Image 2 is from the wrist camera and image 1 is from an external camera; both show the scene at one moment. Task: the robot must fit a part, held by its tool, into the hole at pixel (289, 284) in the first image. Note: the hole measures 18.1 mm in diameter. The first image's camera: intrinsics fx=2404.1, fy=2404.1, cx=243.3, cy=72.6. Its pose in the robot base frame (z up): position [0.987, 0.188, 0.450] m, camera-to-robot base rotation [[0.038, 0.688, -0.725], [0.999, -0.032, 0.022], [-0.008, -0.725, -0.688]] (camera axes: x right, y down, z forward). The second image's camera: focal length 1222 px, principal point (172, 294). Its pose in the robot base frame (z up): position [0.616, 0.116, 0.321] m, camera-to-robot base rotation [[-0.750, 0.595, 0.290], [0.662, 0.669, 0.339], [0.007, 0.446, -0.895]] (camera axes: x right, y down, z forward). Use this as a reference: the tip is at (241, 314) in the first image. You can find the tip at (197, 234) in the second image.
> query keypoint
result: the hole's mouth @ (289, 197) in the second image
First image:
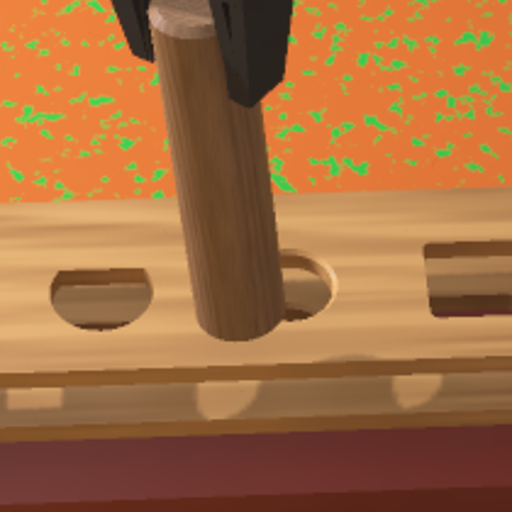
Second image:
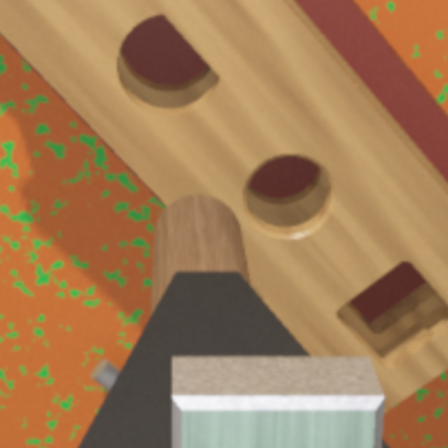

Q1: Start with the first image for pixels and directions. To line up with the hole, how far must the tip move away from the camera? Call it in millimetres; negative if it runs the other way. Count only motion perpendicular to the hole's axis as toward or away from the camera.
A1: 17.6

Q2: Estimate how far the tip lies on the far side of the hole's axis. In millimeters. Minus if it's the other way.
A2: -17.6

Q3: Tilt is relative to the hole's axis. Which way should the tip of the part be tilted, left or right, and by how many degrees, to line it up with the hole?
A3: Left, 5 degrees

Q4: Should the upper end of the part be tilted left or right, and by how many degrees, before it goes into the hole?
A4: Right, 5 degrees

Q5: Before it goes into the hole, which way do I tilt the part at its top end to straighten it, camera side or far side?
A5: Camera side

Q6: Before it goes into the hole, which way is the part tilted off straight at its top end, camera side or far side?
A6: Far side
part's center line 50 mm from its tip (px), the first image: (214, 122)
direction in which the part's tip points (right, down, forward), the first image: [0.10, 0.76, 0.64]
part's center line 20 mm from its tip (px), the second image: (199, 265)
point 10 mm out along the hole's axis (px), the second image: (293, 215)
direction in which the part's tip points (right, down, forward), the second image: [0.00, -0.35, 0.94]
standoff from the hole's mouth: 11.2 mm
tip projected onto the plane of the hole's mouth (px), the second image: (196, 213)
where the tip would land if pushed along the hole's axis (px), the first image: (242, 351)
